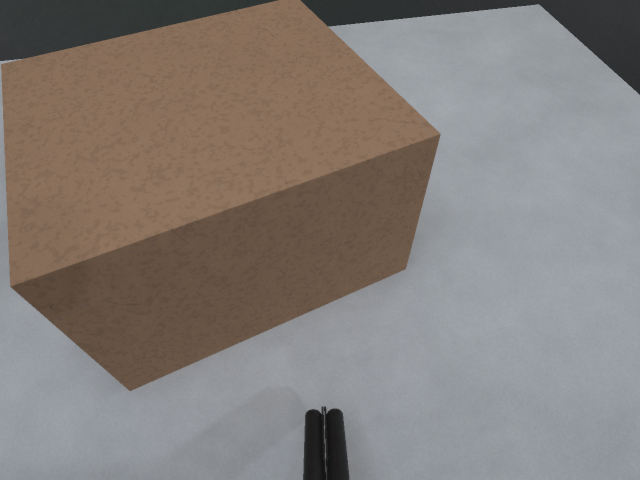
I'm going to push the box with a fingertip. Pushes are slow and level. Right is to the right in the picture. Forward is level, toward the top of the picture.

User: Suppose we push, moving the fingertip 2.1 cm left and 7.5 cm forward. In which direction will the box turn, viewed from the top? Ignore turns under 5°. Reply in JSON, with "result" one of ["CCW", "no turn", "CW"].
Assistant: {"result": "CCW"}

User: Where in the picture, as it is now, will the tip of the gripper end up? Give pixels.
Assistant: (273, 231)

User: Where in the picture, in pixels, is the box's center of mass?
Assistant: (220, 175)

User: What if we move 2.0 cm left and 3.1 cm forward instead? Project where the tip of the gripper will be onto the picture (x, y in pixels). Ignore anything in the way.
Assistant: (268, 329)

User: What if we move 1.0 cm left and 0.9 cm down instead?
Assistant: (294, 427)
